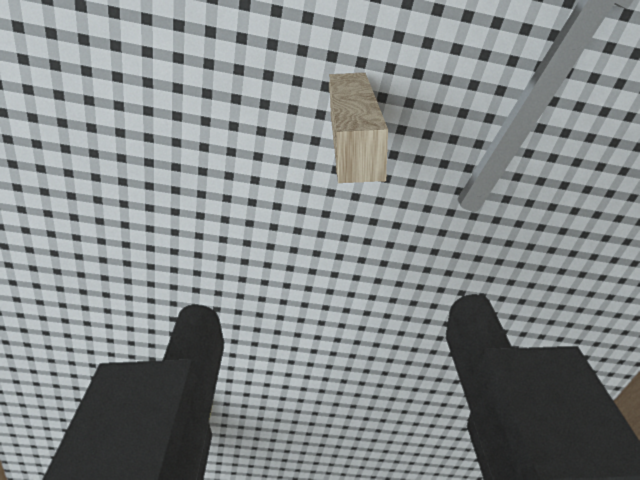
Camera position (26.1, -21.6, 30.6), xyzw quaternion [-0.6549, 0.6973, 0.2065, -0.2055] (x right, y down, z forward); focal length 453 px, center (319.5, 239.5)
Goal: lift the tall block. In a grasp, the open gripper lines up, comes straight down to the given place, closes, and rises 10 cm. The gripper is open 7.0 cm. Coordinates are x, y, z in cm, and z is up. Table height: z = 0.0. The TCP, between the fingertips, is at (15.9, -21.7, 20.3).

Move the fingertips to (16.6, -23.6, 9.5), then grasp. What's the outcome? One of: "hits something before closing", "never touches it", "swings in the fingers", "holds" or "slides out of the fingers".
slides out of the fingers

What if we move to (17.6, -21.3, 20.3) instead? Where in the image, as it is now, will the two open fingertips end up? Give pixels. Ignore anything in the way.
(201, 287) and (439, 279)

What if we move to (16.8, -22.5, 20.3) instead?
(245, 304) and (476, 295)

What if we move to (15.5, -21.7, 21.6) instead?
(218, 369) and (455, 360)

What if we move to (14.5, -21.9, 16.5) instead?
(250, 285) and (424, 279)
